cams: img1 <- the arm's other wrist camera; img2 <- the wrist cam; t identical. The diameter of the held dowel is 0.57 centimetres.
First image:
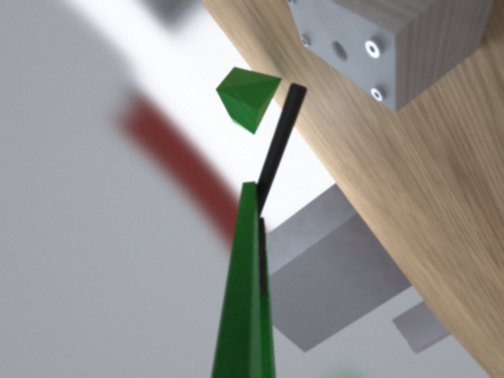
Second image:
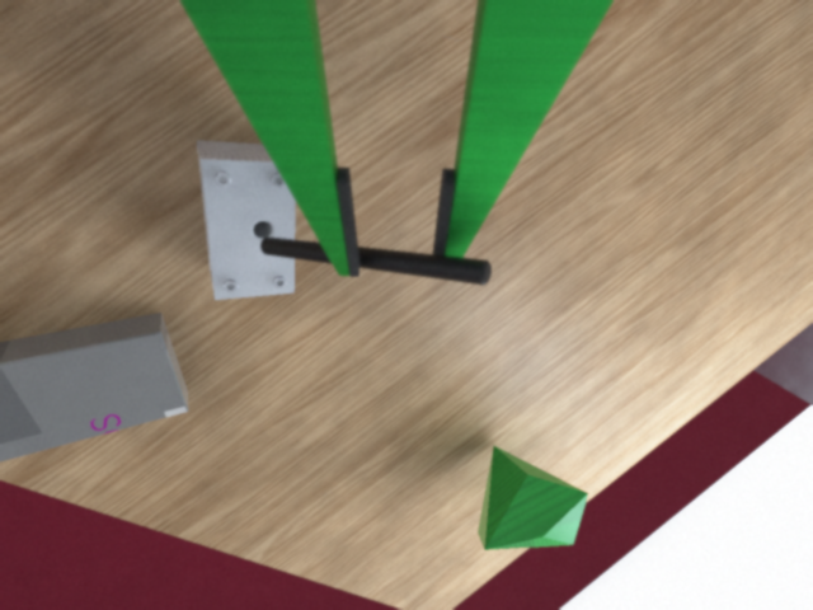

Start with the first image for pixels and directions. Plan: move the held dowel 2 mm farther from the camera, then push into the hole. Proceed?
No. Tilt the held dowel's rear end 32° up in the image and 14° closer to the camera, pivoting on its tip. Then make that move, and push it straight in.
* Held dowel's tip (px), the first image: (299, 84)
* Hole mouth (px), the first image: (339, 51)
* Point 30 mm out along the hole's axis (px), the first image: (262, 117)
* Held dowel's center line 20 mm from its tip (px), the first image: (278, 145)
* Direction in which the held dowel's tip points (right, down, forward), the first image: [0.28, -0.85, -0.44]
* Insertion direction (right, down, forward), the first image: [0.77, -0.62, -0.18]
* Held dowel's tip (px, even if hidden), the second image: (266, 245)
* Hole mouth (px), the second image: (263, 230)
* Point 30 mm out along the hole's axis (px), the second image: (280, 270)
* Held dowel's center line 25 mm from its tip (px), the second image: (327, 253)
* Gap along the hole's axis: 15 mm
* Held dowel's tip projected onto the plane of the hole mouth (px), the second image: (258, 227)
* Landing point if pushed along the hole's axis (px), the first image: (341, 49)
